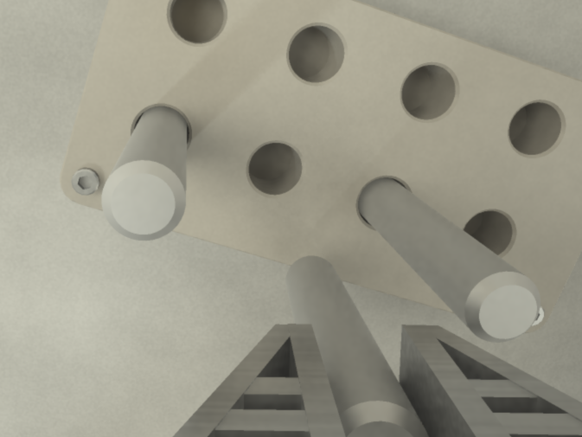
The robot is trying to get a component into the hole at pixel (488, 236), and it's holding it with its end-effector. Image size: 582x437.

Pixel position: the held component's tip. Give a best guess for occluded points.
[311, 279]
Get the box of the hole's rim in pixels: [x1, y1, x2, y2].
[463, 211, 513, 260]
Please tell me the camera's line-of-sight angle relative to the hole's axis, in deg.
35
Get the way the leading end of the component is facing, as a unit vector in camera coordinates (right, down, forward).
[0.06, -0.07, 1.00]
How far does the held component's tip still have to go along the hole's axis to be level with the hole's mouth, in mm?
8.5 mm
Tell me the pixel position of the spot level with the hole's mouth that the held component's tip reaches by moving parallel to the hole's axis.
[302, 262]
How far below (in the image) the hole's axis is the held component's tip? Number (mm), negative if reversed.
5.3
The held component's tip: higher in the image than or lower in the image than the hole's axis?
Lower
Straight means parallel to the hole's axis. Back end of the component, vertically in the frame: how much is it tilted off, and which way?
9°, up
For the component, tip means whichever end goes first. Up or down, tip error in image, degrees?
Down 9°
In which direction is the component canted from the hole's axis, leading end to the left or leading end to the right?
Right
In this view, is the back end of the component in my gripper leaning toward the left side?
Yes
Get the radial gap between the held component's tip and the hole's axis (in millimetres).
41.3
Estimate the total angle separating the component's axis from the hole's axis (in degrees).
11
